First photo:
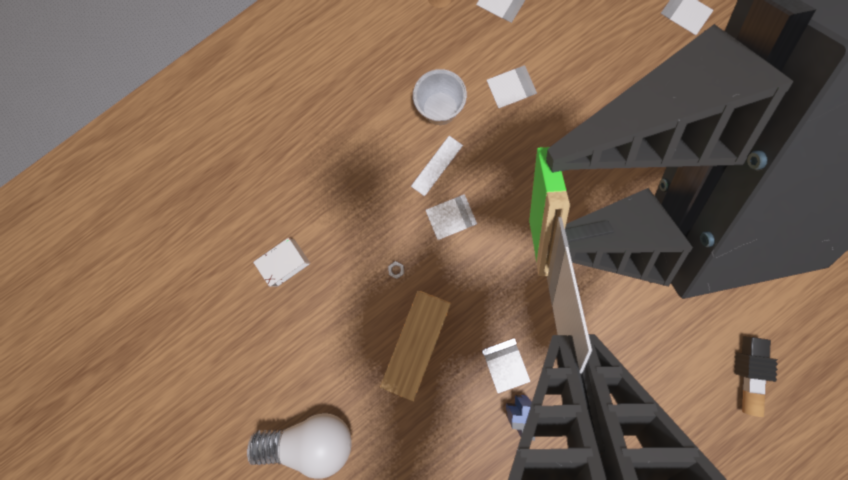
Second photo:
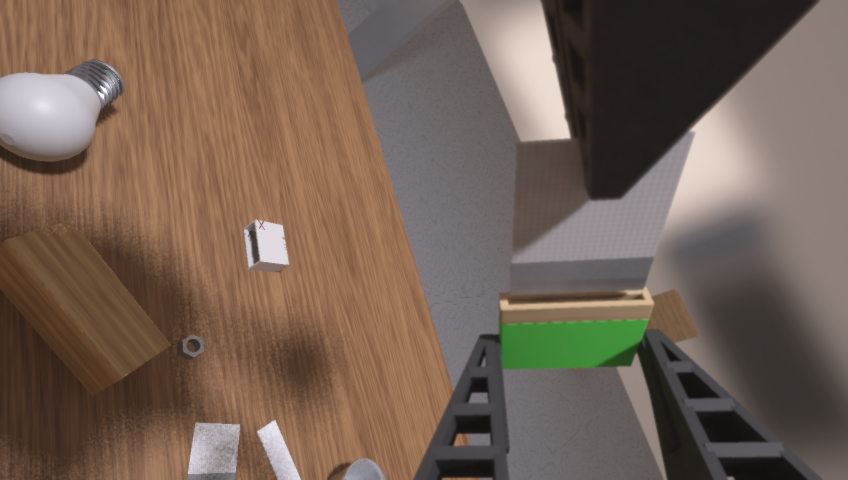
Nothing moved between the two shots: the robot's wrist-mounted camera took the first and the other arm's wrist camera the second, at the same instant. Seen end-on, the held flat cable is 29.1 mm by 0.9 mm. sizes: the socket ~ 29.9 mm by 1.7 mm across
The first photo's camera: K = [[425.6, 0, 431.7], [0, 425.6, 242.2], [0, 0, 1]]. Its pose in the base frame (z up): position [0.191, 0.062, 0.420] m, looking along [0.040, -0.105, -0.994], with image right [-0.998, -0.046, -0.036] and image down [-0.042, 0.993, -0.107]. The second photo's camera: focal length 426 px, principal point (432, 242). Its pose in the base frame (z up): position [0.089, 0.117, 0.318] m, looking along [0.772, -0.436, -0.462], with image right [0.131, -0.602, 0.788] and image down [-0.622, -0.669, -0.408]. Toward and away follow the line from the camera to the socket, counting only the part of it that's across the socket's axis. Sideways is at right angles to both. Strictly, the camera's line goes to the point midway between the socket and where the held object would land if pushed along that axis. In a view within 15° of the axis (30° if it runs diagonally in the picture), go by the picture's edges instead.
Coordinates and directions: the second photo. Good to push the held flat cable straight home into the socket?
Yes. It's lined up and straight, so slide it straight in.
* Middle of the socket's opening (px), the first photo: (552, 244)
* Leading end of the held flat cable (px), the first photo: (553, 250)
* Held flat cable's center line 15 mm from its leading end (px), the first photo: (562, 294)
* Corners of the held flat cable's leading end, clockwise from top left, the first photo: (558, 218), (561, 218), (549, 277), (547, 277)
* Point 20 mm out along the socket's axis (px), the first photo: (564, 302)
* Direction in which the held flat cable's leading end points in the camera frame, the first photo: [0.02, -0.78, 0.62]
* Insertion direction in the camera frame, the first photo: [0.02, -0.78, 0.62]
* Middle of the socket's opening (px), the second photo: (574, 298)
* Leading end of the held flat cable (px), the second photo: (575, 291)
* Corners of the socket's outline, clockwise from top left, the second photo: (507, 298), (640, 293), (643, 298), (508, 303)
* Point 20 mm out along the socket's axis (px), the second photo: (586, 230)
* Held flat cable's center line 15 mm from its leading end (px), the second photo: (585, 240)
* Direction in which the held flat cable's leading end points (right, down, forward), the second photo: [0.09, 0.76, 0.65]
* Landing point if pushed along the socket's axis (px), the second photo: (574, 298)
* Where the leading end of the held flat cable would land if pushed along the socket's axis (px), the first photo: (552, 244)
